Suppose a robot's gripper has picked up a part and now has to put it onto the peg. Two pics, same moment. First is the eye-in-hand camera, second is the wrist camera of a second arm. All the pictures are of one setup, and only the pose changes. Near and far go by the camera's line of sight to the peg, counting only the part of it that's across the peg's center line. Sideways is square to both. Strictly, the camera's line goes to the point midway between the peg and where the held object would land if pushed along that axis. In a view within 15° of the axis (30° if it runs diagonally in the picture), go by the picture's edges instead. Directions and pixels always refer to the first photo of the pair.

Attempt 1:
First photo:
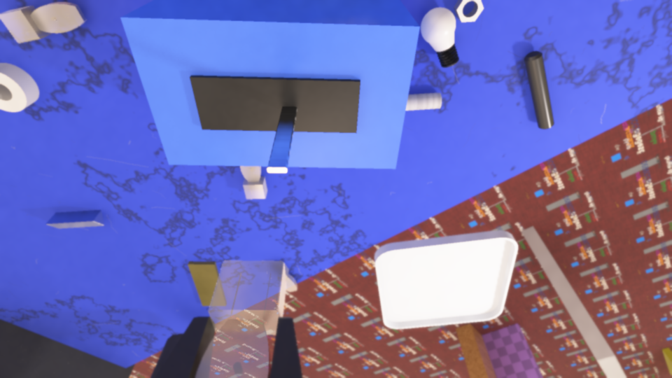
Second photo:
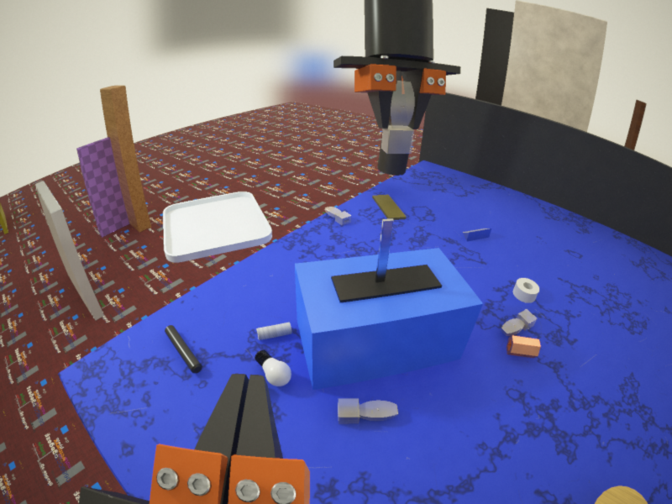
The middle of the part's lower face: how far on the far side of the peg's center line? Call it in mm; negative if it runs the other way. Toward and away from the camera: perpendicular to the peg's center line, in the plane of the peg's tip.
0.0

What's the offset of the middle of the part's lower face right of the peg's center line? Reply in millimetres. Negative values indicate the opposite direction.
0.0

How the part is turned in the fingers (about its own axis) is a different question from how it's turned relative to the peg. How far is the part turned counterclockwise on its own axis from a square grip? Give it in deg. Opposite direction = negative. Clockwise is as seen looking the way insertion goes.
0

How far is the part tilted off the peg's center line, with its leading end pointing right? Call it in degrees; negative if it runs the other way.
0
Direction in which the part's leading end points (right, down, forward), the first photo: [-0.01, -0.63, 0.78]

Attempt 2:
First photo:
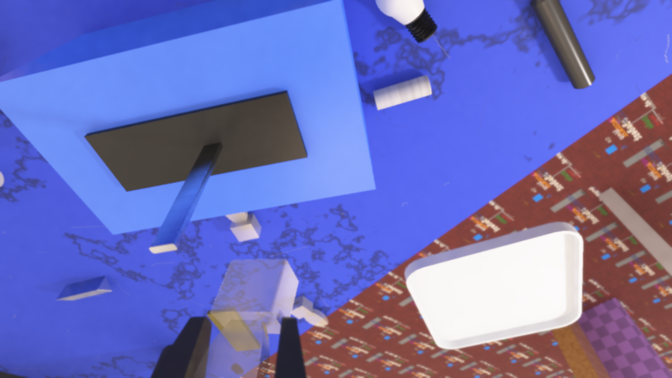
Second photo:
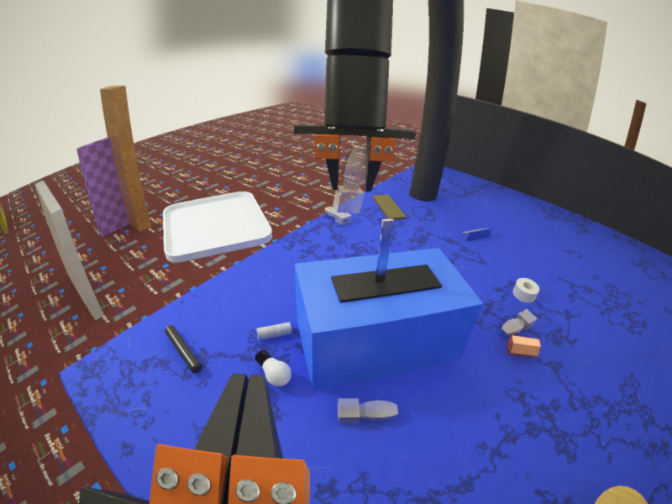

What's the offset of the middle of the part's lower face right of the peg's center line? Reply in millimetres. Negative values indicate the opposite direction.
32.8

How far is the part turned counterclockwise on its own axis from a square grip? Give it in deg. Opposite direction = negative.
15

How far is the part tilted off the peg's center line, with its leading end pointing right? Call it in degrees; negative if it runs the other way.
6
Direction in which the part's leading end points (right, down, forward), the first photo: [0.13, -0.69, 0.71]

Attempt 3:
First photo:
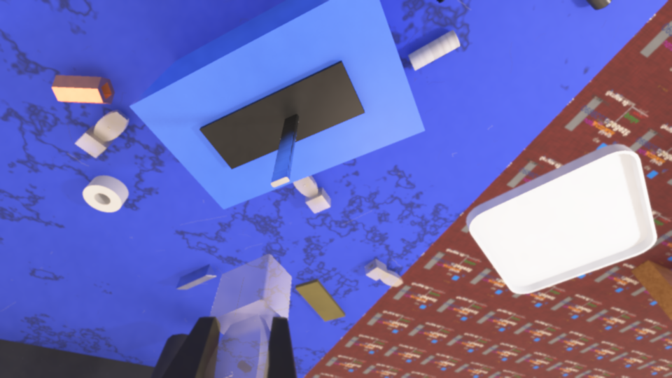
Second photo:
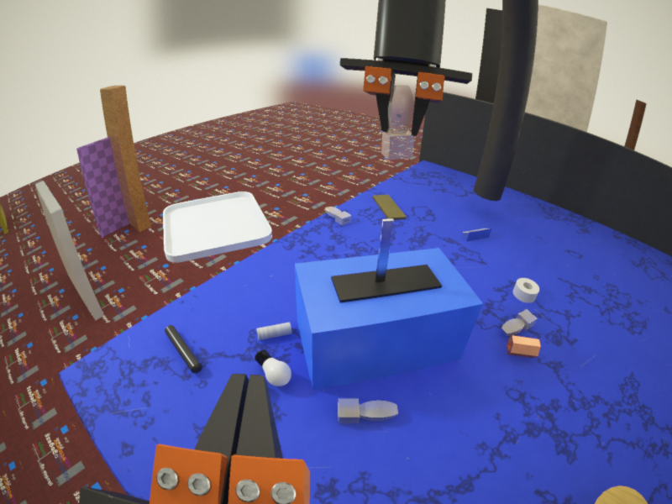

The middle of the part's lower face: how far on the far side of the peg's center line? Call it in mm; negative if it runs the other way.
-3.7

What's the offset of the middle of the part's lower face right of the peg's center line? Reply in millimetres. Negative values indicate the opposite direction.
-1.9

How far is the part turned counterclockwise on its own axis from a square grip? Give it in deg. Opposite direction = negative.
31

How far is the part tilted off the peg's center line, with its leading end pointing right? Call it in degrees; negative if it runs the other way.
0
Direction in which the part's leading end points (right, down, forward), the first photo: [-0.04, -0.57, 0.82]

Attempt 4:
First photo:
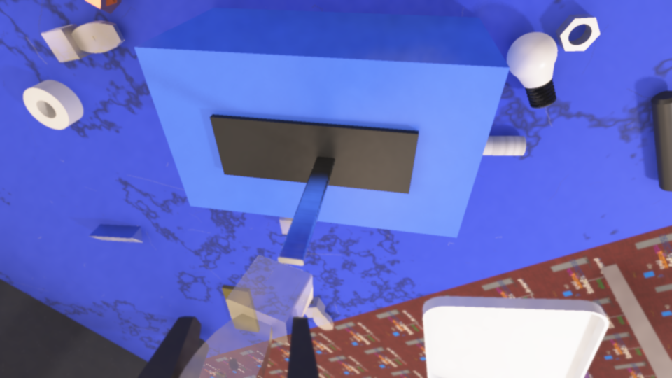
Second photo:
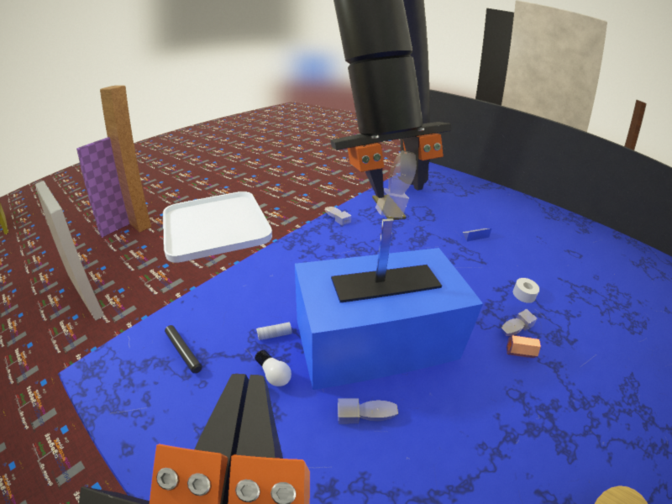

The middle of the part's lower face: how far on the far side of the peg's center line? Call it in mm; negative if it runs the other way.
-0.2

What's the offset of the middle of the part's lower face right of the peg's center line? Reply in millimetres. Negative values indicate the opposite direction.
0.2

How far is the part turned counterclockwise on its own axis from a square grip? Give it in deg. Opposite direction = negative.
0

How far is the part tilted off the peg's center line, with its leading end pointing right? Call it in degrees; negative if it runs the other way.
12
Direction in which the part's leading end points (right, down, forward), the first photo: [0.37, -0.58, 0.72]

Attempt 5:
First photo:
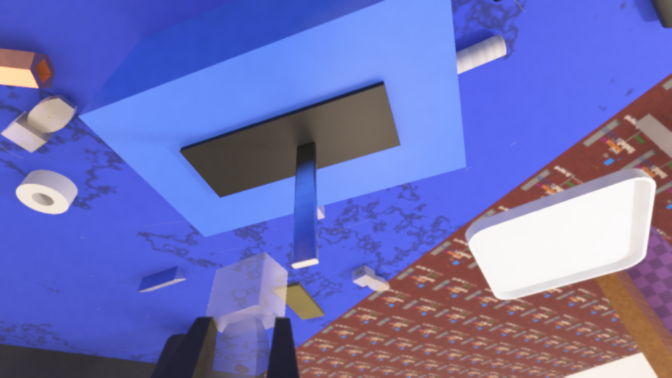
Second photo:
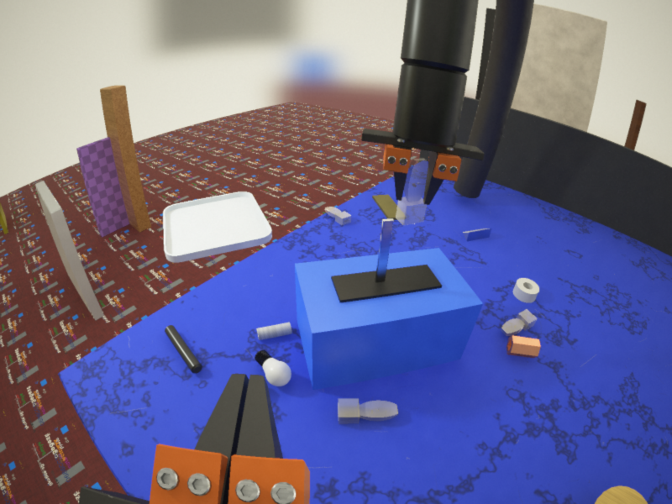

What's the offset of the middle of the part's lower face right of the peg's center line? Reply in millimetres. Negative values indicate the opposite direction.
-16.9

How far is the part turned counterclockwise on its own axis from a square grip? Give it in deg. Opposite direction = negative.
30

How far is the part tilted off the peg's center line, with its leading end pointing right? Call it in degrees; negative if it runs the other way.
1
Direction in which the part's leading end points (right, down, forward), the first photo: [-0.04, -0.69, 0.72]

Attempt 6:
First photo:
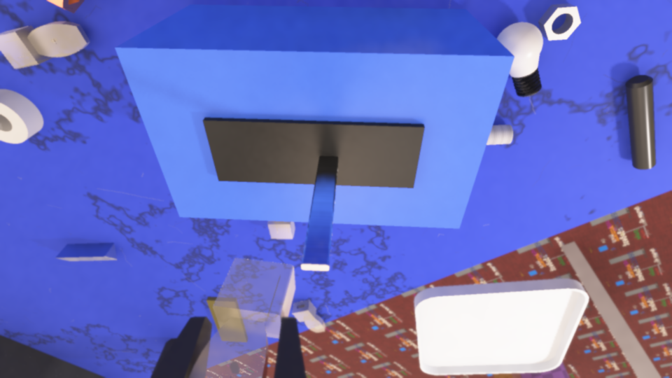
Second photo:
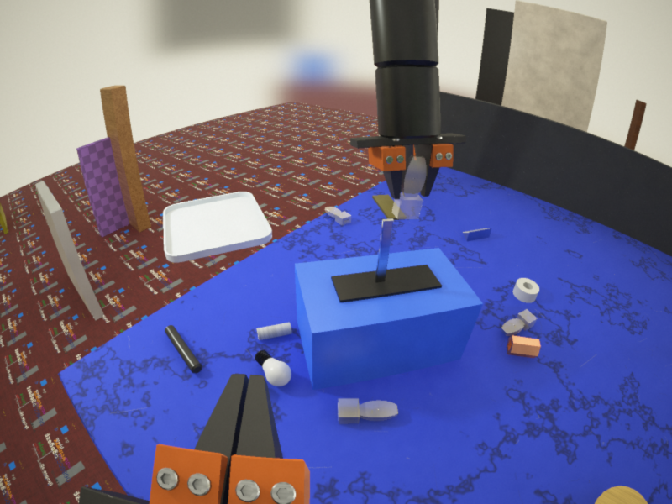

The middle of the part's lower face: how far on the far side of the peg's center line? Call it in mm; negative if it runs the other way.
6.3

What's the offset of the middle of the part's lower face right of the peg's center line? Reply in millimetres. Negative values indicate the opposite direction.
-15.3

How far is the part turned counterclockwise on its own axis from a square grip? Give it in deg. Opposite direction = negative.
0

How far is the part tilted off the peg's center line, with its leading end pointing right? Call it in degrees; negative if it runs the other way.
4
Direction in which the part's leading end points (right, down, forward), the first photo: [0.13, -0.62, 0.77]
